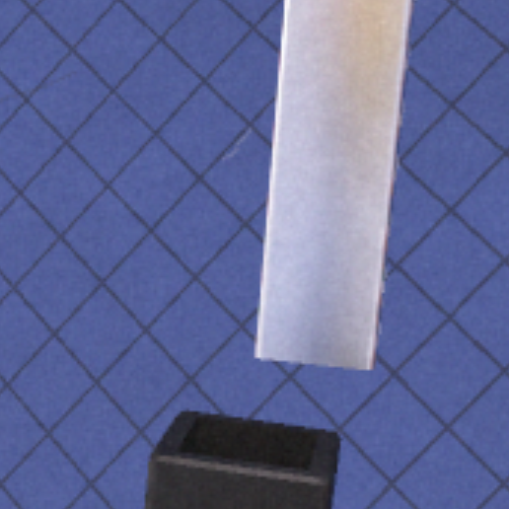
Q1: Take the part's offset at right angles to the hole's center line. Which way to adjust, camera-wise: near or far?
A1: Near.
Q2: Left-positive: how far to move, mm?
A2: 4.7 mm
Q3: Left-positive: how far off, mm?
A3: -4.7 mm
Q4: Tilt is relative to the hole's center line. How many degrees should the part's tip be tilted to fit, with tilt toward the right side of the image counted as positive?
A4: -2°
